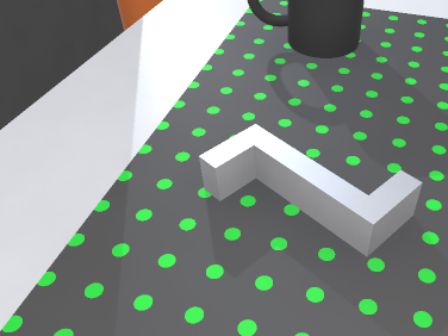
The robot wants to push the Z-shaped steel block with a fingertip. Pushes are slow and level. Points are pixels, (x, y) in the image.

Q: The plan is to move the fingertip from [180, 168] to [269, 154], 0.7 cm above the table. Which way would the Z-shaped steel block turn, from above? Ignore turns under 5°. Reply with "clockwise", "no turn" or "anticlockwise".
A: clockwise
